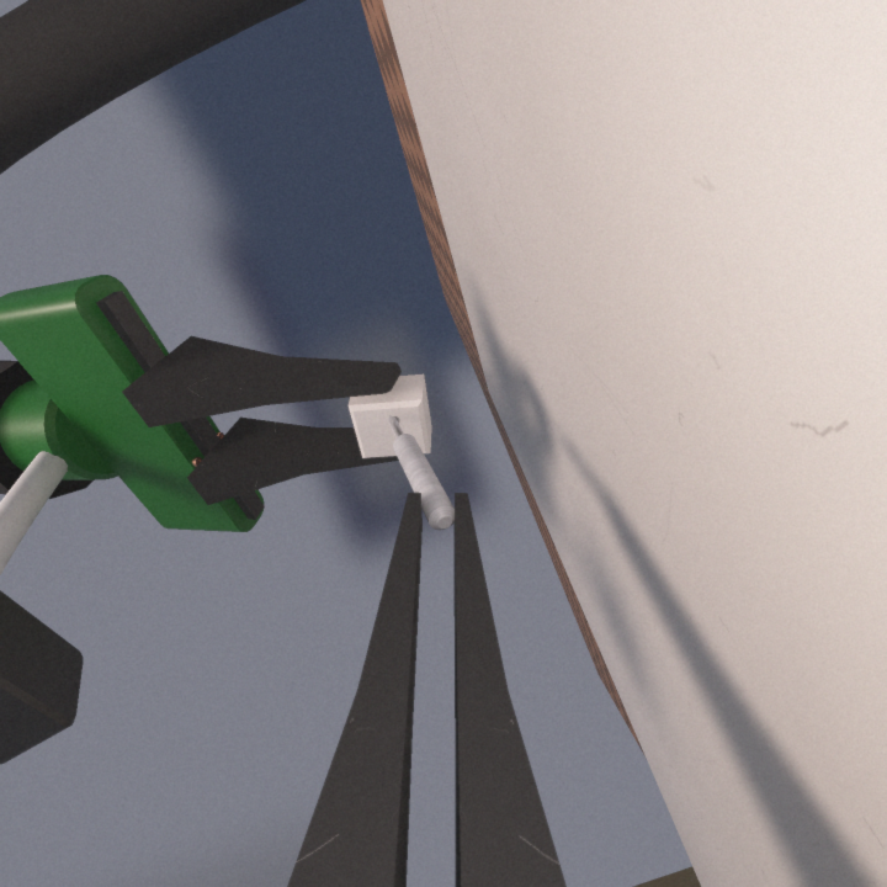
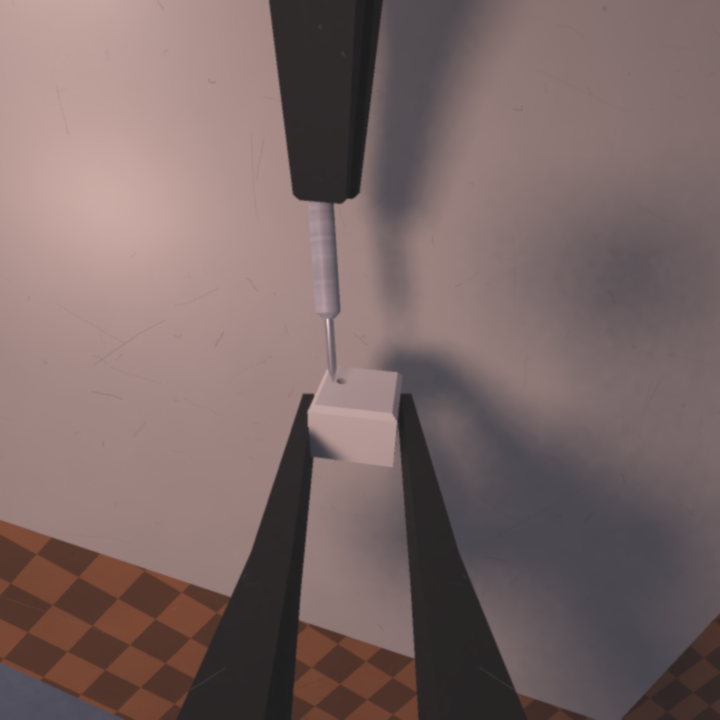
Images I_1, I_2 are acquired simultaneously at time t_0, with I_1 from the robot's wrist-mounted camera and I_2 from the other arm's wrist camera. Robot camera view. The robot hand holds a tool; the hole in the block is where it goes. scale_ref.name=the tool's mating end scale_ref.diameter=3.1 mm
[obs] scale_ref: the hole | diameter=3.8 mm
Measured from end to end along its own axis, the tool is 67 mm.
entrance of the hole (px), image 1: (394, 420)
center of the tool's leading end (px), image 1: (389, 415)
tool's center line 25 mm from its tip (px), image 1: (406, 447)
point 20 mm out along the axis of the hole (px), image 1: (390, 455)
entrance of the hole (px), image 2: (342, 381)
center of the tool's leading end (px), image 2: (333, 381)
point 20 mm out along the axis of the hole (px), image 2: (342, 325)
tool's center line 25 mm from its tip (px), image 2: (327, 305)
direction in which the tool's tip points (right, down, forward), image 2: [0.06, 0.99, 0.13]
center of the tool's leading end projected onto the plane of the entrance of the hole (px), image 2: (333, 382)
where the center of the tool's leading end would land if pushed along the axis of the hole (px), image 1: (389, 414)

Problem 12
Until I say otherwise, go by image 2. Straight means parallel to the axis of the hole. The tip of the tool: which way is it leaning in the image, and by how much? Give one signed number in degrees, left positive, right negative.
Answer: -4°

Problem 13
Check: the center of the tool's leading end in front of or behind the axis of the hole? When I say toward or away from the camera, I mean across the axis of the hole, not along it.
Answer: in front

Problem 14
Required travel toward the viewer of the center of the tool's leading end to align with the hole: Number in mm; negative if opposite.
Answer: -1.0

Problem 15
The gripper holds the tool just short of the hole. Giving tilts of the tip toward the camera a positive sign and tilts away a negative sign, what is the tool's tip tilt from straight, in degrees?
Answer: +21°

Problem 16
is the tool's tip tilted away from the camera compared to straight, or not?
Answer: no
